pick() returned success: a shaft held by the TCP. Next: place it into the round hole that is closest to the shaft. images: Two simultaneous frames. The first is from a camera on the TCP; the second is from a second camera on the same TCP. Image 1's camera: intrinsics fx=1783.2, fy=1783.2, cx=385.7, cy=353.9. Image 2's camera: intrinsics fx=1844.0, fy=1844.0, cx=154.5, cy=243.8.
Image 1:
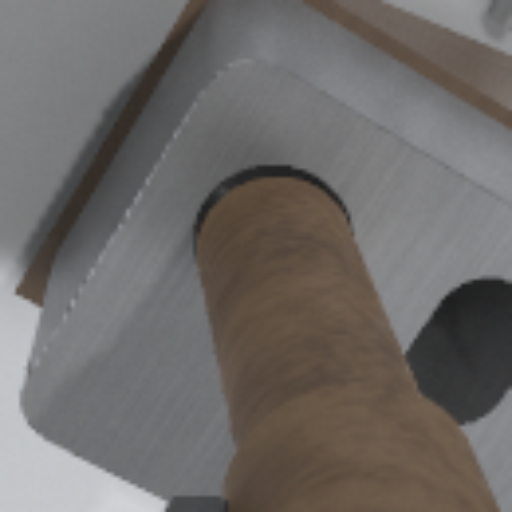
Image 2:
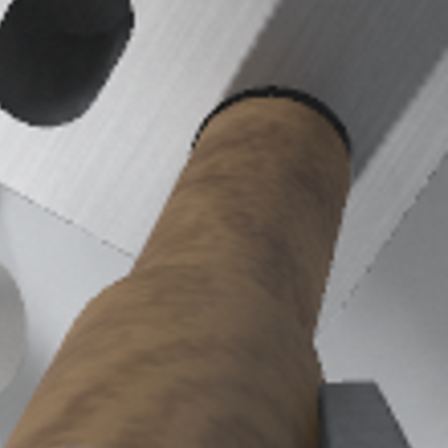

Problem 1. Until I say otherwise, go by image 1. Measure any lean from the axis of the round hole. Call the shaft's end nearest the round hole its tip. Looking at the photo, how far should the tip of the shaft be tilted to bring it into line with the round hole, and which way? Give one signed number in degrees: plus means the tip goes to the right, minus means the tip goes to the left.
5°
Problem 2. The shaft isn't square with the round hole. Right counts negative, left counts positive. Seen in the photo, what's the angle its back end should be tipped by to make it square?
5°
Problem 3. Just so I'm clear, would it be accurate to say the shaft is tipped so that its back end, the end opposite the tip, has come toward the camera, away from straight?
No
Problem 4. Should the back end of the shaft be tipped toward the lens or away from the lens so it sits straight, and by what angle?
Toward the lens, 2°
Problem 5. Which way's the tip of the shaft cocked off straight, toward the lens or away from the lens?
Toward
